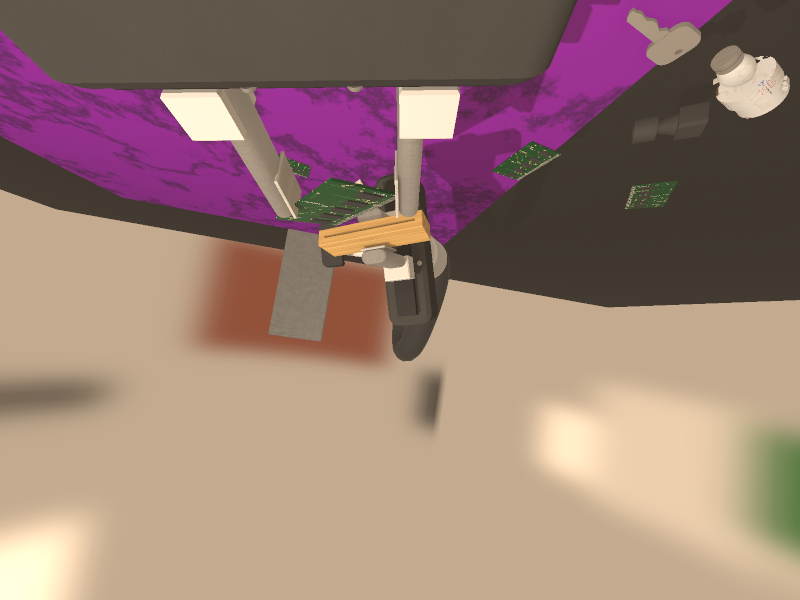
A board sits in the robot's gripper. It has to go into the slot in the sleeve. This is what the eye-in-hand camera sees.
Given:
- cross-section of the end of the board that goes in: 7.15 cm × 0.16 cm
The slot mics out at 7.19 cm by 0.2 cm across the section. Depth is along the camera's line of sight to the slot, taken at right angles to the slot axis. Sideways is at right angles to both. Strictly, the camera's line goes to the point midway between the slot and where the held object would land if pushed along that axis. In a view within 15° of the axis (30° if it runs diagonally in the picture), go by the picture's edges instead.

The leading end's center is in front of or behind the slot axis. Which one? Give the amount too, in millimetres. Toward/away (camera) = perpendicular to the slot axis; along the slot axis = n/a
5.3 mm in front
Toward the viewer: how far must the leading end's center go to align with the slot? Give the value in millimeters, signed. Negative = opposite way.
-5.3
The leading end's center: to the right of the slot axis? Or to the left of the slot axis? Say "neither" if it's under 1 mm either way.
Right
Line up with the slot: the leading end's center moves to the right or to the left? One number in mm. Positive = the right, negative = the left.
-6.3
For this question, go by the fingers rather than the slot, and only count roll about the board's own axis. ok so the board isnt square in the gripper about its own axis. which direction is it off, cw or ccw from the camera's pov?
ccw
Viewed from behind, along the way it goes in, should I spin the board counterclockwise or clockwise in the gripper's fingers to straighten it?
clockwise
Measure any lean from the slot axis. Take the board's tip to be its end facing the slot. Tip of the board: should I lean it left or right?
Left.
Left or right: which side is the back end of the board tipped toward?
Left
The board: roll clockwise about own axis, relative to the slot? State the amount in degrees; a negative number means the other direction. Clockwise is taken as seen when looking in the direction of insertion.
6
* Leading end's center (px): (364, 212)
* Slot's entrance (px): (367, 228)
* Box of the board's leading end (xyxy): [337, 194, 400, 225]
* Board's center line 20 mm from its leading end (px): (337, 207)
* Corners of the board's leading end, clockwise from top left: (337, 223), (400, 194), (400, 197), (337, 225)
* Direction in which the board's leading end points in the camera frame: [0.74, -0.08, 0.67]
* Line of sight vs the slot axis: 37°
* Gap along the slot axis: 21.0 mm
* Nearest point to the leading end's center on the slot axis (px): (353, 214)
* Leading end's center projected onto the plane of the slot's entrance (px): (377, 226)
